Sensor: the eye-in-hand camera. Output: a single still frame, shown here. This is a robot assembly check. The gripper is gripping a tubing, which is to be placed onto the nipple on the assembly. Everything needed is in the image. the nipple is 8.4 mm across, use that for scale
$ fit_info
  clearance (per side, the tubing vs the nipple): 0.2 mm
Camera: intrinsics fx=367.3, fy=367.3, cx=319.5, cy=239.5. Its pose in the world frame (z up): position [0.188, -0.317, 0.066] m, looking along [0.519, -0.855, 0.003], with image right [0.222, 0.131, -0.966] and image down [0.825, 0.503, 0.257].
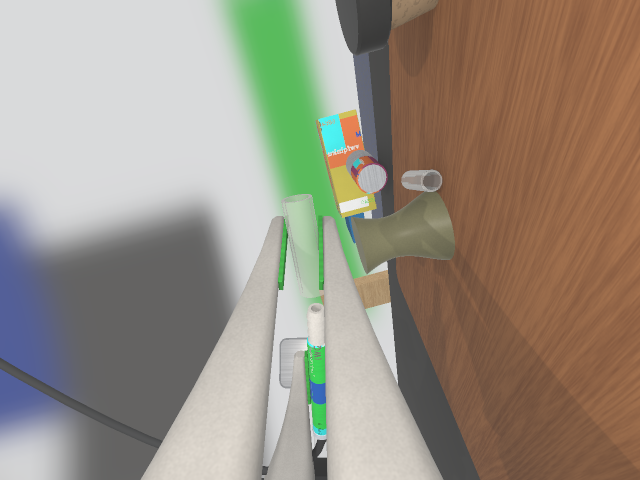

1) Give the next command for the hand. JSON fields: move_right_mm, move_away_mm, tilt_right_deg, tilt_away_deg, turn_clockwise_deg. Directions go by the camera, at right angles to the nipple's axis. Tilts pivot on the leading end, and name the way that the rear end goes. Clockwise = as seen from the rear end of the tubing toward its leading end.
{"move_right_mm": 0.5, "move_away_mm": 2.9, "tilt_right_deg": 7, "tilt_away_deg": -11, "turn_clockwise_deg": 0}

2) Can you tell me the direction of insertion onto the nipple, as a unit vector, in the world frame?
[0.98, 0.00, 0.19]
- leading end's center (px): [314, 291]
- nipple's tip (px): [316, 308]
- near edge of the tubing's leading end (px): [314, 298]
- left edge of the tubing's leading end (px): [300, 293]
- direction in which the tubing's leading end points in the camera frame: [0.16, 0.93, 0.34]
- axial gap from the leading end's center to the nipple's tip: 11 mm
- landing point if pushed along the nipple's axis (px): [315, 313]
